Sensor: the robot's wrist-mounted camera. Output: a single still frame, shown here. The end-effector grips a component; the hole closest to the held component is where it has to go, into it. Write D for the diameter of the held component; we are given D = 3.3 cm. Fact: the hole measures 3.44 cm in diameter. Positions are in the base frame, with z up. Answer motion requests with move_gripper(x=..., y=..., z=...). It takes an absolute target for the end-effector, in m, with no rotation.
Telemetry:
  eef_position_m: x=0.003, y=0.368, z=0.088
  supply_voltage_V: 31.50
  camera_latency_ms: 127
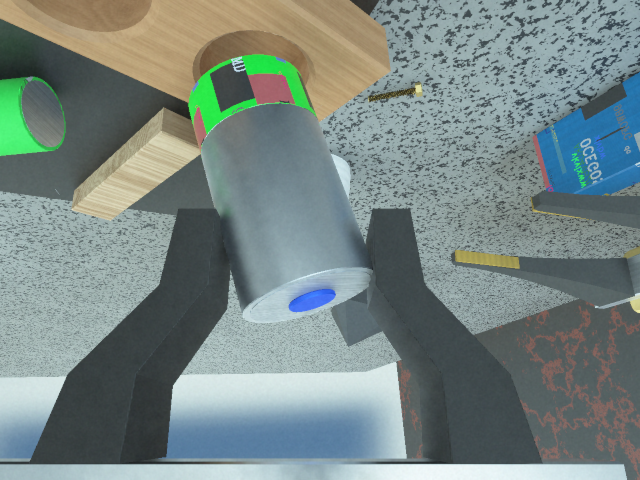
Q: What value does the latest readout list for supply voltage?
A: 31.50 V

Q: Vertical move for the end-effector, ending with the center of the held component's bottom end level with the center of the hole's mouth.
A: move_gripper(x=0.003, y=0.368, z=0.071)

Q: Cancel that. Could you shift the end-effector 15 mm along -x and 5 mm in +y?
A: move_gripper(x=-0.012, y=0.373, z=0.088)
